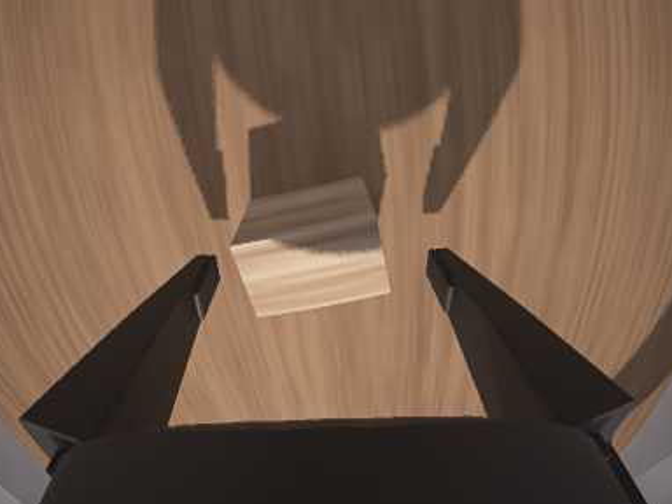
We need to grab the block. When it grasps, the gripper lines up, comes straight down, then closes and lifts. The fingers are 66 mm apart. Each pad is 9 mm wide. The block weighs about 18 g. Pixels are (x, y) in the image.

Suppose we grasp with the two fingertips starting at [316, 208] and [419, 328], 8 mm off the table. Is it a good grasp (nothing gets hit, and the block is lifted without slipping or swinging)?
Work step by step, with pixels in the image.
Way in: a finger hits the block at [300, 252].
Answer: No
